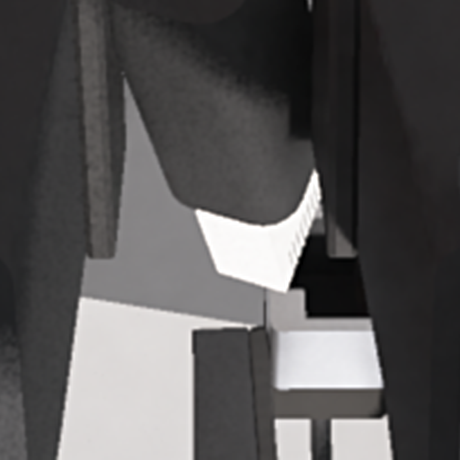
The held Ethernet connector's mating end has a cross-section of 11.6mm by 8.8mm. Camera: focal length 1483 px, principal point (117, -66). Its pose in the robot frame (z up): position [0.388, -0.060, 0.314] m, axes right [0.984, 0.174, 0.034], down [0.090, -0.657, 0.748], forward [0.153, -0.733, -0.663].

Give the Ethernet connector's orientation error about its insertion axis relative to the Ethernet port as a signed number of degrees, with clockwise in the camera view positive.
22°

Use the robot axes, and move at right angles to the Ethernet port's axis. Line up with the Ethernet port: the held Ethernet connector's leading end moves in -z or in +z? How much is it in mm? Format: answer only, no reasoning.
-z, 6 mm

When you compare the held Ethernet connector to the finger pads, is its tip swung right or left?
right

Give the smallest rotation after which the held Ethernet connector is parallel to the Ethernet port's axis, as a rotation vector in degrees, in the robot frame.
[0, 1, -8]

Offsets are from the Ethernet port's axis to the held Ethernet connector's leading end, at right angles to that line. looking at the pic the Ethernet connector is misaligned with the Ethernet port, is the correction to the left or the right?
to the right

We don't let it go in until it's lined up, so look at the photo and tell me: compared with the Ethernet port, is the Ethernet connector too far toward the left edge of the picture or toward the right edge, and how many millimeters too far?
Toward the left edge, 6 mm

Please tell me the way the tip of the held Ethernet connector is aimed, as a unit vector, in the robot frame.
[0.38, -0.92, -0.05]

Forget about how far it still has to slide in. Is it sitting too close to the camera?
Yes

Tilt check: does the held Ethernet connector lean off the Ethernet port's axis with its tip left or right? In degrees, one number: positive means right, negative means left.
8
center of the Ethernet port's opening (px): (334, 266)
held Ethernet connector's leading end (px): (273, 227)
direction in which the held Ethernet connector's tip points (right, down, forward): [0.21, 0.60, 0.77]
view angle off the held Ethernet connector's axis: 27°
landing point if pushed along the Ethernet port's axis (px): (269, 322)
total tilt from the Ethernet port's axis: 9°
